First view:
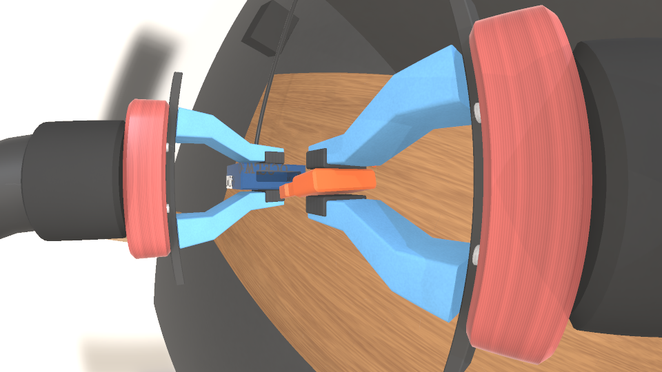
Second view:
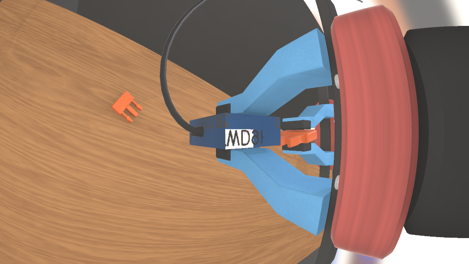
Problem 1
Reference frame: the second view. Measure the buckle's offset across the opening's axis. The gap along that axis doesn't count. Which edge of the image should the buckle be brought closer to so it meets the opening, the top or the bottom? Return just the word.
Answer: top

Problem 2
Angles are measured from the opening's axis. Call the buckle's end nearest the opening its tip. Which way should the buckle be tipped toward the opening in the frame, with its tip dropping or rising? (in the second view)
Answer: rising

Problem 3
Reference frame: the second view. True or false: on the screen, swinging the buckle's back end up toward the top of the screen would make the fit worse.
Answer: True

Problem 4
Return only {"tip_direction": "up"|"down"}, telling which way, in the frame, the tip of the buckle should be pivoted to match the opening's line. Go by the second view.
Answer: {"tip_direction": "up"}

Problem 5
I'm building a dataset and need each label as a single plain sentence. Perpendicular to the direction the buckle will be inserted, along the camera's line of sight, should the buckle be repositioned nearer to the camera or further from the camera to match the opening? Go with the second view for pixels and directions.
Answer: It should be repositioned nearer to the camera.

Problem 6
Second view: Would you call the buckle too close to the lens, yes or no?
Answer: No

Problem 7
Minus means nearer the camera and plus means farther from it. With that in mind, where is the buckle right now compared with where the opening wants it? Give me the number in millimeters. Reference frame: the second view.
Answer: +1.7 mm
